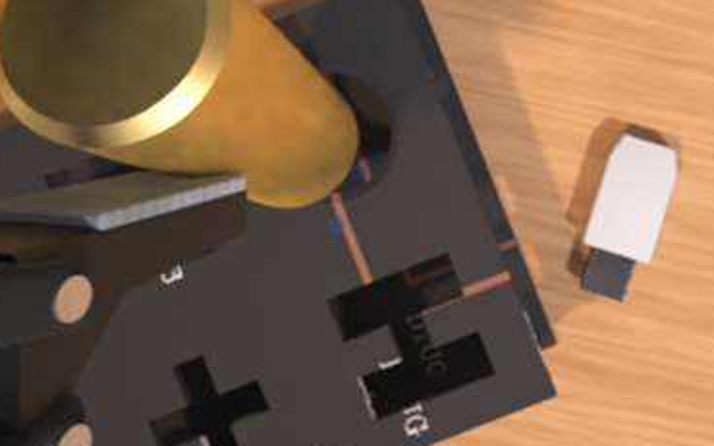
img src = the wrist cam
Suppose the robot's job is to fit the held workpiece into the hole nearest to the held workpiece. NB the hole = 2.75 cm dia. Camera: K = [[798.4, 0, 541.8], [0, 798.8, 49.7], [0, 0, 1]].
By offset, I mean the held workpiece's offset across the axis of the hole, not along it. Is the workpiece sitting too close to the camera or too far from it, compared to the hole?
Too far

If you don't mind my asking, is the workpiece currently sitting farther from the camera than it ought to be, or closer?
farther

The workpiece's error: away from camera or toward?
Away from the camera.

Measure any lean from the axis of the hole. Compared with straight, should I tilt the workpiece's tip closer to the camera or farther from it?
Closer to the camera.

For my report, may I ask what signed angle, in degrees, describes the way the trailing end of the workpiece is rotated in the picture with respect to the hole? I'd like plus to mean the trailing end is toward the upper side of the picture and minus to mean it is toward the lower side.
+14°

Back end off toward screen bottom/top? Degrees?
Toward screen top, 14°
